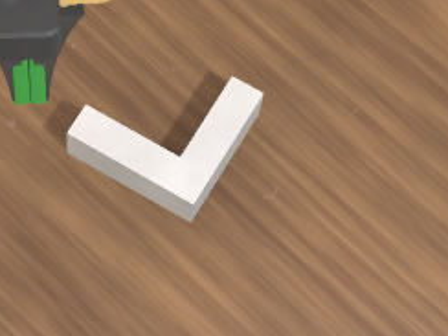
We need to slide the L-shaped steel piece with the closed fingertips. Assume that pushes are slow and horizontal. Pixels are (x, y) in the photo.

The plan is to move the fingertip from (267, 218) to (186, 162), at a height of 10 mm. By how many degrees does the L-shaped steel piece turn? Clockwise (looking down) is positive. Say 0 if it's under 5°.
0

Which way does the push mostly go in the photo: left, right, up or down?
left
